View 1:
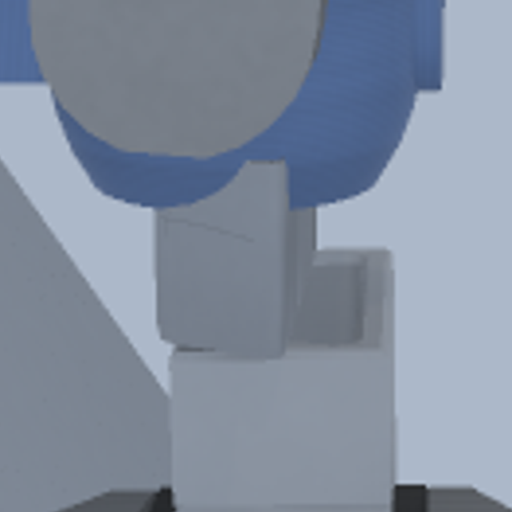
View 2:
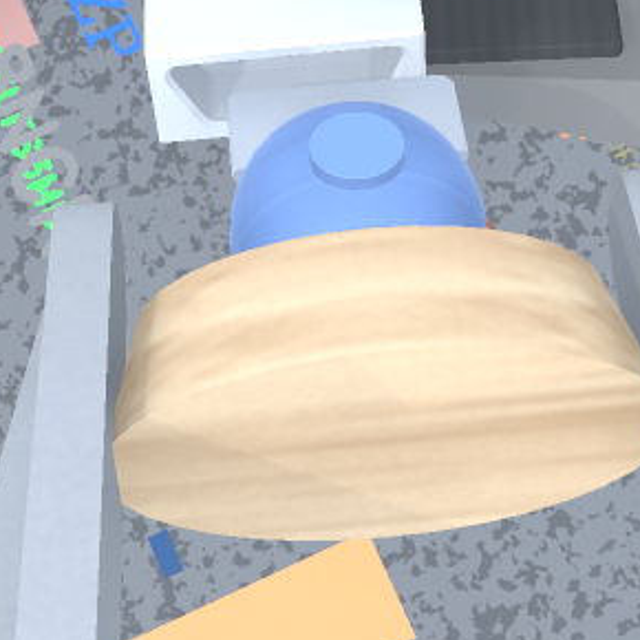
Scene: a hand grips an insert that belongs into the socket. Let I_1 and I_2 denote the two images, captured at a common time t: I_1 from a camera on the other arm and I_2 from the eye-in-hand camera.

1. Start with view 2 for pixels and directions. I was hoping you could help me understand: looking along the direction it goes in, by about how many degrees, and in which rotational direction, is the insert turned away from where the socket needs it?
2° clockwise

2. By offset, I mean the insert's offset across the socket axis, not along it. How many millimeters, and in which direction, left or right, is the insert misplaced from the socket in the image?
4.3 mm, right

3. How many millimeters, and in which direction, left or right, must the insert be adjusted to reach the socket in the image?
4.3 mm, left

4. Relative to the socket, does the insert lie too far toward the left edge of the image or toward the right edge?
It lies too far toward the right edge.

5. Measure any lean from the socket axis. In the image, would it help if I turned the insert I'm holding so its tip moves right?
Yes

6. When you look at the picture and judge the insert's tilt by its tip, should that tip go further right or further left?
The tip should go further right.

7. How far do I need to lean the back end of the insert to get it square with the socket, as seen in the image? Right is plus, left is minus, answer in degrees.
-2°

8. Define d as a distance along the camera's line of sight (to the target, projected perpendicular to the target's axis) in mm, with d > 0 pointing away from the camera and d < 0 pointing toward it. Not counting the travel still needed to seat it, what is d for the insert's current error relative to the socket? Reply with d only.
2.5

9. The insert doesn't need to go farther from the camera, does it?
No, it doesn't.

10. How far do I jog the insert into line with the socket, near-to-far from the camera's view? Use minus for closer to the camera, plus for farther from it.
-2.5 mm
